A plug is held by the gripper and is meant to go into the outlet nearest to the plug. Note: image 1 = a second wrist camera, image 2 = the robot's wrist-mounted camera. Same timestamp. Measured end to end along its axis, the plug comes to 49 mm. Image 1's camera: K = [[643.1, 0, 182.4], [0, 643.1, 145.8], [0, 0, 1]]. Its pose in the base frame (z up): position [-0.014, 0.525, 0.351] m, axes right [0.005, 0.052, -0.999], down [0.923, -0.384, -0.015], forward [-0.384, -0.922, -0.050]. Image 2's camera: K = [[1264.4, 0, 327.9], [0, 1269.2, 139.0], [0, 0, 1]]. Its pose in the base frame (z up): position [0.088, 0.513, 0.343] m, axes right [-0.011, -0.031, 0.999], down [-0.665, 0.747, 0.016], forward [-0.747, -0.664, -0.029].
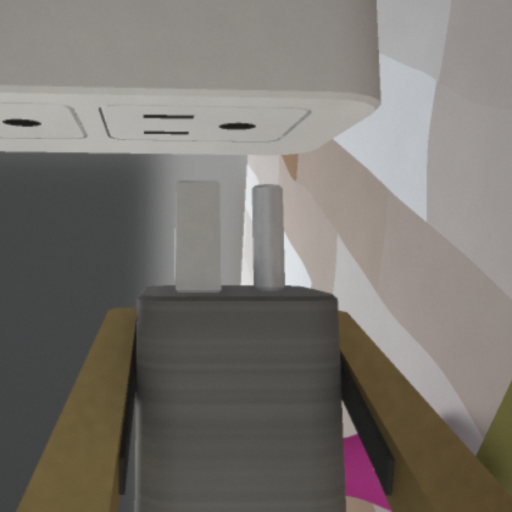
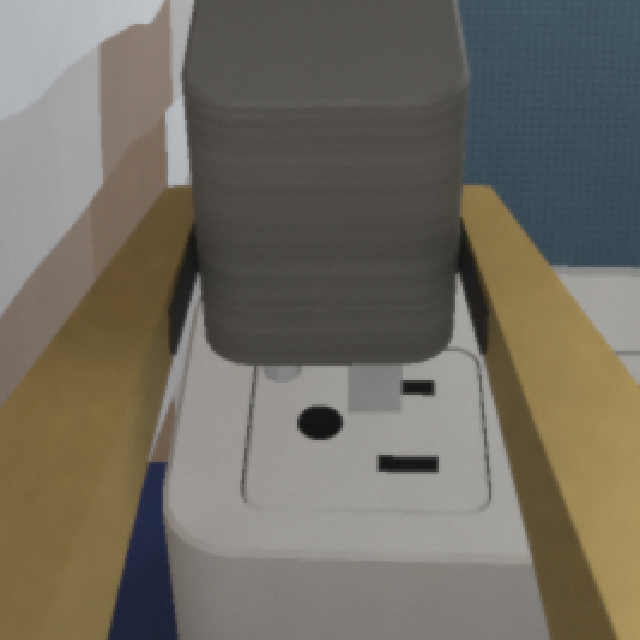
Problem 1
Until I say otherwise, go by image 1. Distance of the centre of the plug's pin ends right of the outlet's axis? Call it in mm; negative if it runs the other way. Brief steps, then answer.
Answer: Tip at (229, 185), outlet at (200, 125)
Gap along the axis ≈ 9.3 mm
Pushed straight in, it lands at (228, 126)
Its miss has a component of 28.8 px right
Scale that way ≈ 6.39 px/mm
Offset = 28.8 / 6.39 = 4.5 mm
Answer: 4.5

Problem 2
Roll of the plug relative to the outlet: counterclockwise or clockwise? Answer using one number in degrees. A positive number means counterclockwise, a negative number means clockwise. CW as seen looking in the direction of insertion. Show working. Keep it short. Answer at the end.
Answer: Across its tip, its midline runs from (176, 185) to (282, 185)
Matched to the outlet, that would run from (176, 185) to (281, 185)
So it's rolled about 2° counterclockwise
Answer: 2
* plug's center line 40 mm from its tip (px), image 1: (232, 461)
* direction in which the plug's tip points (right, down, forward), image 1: [0.00, -0.99, 0.16]
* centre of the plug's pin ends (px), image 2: (330, 370)
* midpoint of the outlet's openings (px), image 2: (366, 423)
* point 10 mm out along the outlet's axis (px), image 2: (367, 366)
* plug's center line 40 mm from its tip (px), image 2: (326, 96)
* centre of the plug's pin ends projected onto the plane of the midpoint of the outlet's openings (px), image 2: (330, 423)
